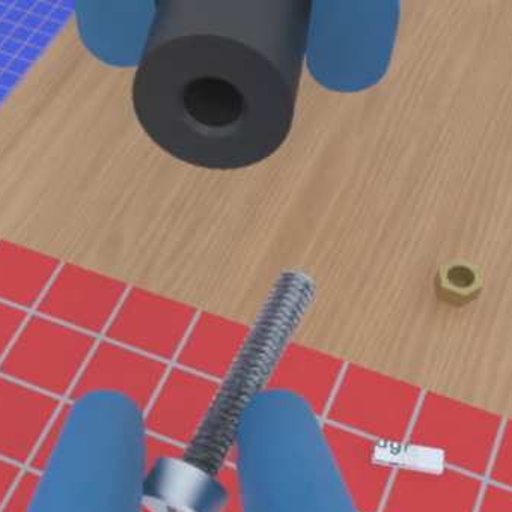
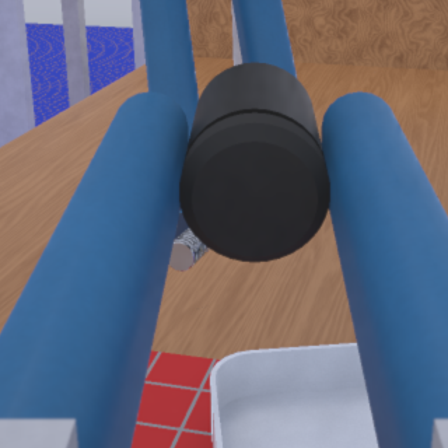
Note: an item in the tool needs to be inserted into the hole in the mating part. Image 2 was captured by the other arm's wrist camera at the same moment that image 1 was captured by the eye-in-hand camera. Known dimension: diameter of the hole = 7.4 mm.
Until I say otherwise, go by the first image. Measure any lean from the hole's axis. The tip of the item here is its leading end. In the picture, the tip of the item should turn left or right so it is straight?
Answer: left
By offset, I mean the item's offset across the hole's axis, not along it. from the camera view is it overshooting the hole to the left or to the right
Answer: to the right
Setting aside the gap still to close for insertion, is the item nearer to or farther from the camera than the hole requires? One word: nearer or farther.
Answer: farther
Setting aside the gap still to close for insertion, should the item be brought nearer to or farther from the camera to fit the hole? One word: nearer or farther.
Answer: nearer
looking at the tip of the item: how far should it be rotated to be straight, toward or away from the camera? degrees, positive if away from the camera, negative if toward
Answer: +9°
